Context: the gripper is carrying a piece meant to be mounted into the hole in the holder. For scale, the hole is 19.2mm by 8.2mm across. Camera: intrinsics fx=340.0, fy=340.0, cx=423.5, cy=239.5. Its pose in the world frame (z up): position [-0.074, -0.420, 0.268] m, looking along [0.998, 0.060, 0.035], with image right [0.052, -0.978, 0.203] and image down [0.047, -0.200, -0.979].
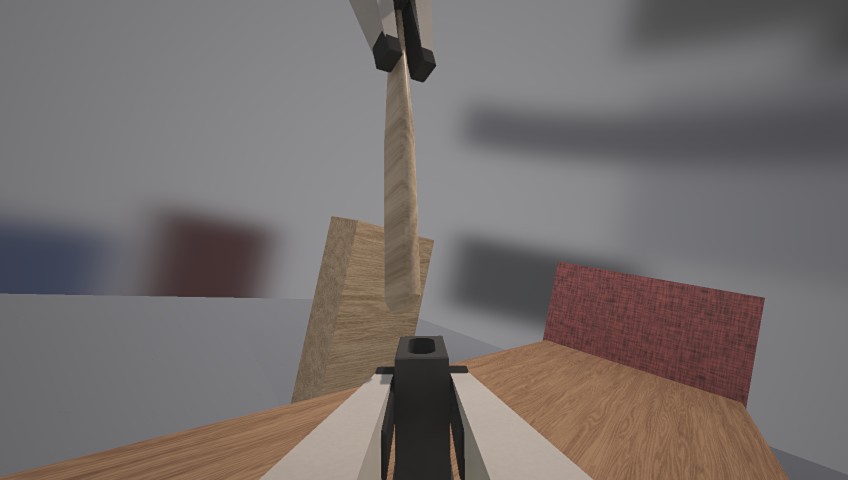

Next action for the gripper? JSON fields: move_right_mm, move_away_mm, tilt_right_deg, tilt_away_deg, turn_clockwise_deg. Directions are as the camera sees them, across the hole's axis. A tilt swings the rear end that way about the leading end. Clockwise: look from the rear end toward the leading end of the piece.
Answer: {"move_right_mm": 5.7, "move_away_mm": 1.0, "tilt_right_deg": 1, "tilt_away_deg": -16, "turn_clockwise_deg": 32}
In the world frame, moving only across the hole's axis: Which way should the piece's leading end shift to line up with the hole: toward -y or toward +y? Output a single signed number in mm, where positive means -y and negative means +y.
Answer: +5
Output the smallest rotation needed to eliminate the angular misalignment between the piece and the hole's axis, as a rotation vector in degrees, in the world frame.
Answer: [3, -15, 3]
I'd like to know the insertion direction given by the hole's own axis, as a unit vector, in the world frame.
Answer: [-0.01, -0.22, -0.98]
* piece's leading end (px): (402, 312)
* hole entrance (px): (421, 345)
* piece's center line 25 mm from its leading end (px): (400, 234)
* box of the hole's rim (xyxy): [407, 337, 435, 354]
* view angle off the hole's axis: 76°
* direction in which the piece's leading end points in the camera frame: [0.04, 0.94, -0.33]
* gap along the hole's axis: 10 mm
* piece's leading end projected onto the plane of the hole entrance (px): (402, 346)
